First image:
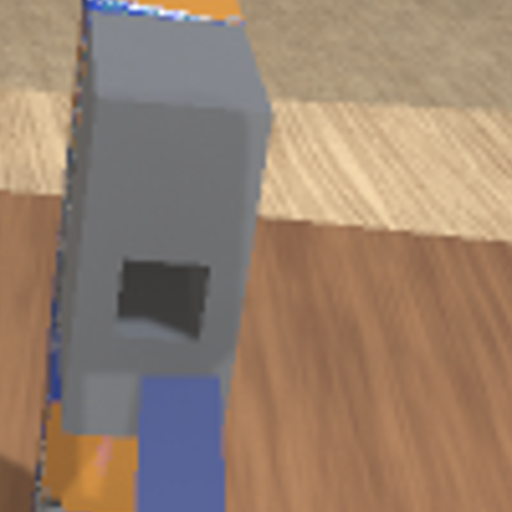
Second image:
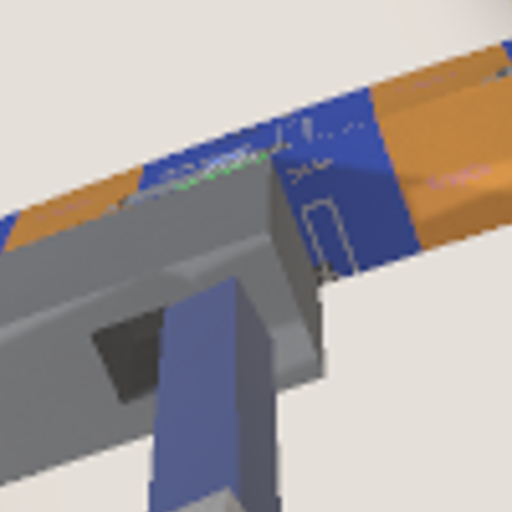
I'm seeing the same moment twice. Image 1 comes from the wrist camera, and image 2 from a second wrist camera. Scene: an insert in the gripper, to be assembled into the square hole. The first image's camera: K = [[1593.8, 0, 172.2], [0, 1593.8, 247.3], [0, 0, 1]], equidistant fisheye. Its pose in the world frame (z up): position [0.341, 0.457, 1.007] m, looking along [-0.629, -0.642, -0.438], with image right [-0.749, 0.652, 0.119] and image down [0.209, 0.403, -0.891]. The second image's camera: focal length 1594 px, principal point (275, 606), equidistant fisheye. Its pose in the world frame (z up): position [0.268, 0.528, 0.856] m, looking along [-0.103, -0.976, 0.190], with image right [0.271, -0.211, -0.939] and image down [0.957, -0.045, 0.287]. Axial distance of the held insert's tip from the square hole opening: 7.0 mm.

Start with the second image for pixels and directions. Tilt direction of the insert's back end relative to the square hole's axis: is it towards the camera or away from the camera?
away
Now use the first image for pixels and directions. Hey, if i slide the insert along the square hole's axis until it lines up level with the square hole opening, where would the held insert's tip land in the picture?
(176, 382)
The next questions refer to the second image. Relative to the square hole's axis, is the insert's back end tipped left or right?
right
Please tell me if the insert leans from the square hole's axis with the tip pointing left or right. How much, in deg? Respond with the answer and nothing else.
left, 2 degrees
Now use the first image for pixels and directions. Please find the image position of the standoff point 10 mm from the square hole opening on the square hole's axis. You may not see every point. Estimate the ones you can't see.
(166, 337)
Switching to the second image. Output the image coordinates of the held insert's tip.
(218, 323)
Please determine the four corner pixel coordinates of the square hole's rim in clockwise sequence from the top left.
(89, 332), (168, 304), (200, 378), (122, 405)
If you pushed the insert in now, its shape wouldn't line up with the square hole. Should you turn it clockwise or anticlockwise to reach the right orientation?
Turn it clockwise.
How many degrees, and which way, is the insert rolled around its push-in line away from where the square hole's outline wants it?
6° counterclockwise.
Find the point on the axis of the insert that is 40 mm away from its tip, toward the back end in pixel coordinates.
(216, 483)
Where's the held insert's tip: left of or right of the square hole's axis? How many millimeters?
right, 9.3 mm
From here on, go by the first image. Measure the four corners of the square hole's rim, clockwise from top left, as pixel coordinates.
(122, 259), (210, 265), (199, 341), (113, 335)
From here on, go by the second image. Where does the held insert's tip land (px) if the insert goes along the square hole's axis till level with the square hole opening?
(220, 303)
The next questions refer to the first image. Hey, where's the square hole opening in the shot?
(161, 301)
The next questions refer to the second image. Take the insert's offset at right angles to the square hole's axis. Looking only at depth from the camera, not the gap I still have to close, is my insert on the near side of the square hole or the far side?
It's on the near side.
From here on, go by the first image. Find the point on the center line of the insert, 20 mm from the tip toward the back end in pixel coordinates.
(180, 493)
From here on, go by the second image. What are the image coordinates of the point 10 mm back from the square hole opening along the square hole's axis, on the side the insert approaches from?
(139, 385)
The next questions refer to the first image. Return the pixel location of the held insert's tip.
(180, 409)
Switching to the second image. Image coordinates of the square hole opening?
(144, 355)
